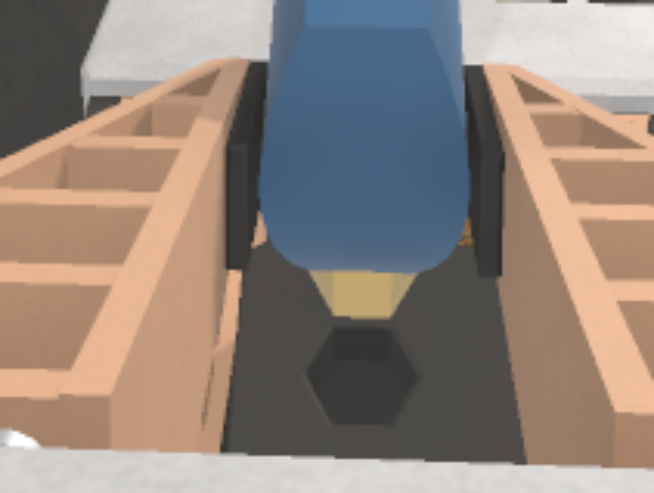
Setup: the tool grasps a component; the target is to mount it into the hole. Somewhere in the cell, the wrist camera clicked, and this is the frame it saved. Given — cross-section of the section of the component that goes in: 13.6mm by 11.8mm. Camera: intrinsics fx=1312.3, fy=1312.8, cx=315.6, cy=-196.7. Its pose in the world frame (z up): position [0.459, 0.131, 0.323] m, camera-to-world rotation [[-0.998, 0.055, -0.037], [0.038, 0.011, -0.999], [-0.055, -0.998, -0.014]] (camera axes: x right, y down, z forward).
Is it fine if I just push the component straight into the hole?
Yes. It's lined up and straight, so guide it straight in.
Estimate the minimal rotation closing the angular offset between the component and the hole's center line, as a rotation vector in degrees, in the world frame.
[0, 0, 0]
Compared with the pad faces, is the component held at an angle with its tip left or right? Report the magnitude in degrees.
0.0°
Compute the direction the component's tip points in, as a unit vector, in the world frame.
[0.00, -0.66, -0.75]
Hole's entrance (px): (361, 372)
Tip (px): (362, 274)
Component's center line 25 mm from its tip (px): (364, 162)
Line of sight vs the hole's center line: 24.7°
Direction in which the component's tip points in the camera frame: [0.02, 0.74, 0.67]
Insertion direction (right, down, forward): [0.02, 0.74, 0.67]
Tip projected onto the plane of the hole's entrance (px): (361, 372)
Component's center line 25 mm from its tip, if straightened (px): (364, 162)
